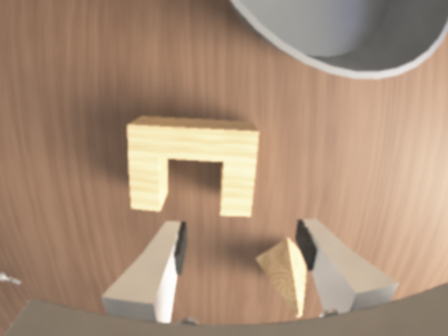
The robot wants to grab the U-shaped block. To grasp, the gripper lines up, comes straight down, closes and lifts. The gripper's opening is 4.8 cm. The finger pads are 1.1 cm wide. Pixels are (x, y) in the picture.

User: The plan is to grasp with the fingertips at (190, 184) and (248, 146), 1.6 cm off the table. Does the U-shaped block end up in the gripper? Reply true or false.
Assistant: false
